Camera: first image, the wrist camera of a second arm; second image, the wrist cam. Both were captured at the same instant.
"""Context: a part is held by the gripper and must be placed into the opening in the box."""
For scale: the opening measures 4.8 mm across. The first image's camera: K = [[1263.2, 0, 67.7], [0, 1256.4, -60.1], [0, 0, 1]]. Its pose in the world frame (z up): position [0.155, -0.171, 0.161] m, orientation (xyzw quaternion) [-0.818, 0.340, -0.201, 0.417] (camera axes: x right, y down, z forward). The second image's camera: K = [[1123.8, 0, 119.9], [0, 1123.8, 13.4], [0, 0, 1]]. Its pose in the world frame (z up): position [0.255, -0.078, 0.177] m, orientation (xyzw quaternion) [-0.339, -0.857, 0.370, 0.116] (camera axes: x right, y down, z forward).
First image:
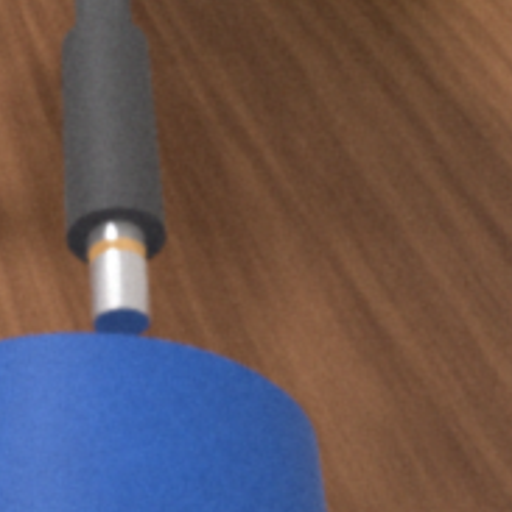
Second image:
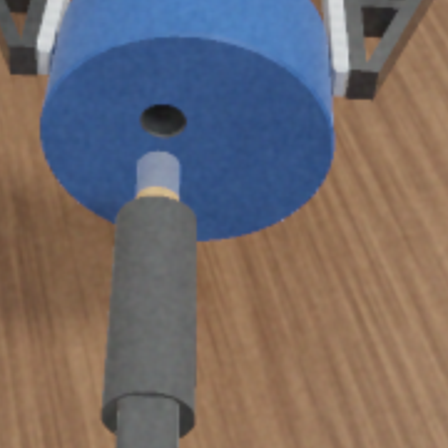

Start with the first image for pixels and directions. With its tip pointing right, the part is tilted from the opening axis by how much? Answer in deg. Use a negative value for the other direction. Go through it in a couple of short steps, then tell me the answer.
Tip at (121, 323)
30 mm back along its center line: (104, 45)
If it were straight, that would be at (117, 44)
The difference has a component of 12.9 px left
At about 10.62 px/mm, that's 12.9 / 10.62 = 1.2 mm
Its rear end leans asin(1.2 / 30) = 2° that way, so its tip points right
So: 2

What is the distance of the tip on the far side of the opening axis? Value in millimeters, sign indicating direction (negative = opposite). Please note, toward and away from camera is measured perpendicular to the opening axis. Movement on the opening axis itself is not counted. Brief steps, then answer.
The first image: tip at (121, 323), opening at (123, 430)
The second image: tip at (158, 165), opening at (163, 121)
Let g be the gap along the axis, d the offset away from the first image's camera, and s the offset to the right in the first image
s ≈ 0.0 mm
In the first image it looks 7.6 mm out along the axis: 0.88 g - 0.47 d = 7.6
In the second image it looks 4.7 mm out along the axis: 0.7 g + 0.71 d + 0.01 s = 4.7
Solving: g = 8.0 mm, d = -1.2 mm
So: -1.2
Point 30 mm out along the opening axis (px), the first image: (118, 116)
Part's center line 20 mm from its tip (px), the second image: (152, 324)
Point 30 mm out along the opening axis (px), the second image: (140, 349)
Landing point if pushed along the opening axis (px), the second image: (163, 113)
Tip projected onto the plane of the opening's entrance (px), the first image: (123, 421)

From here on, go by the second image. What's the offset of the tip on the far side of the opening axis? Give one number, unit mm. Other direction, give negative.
-1.2

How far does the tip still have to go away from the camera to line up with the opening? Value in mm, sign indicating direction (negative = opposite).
1.2
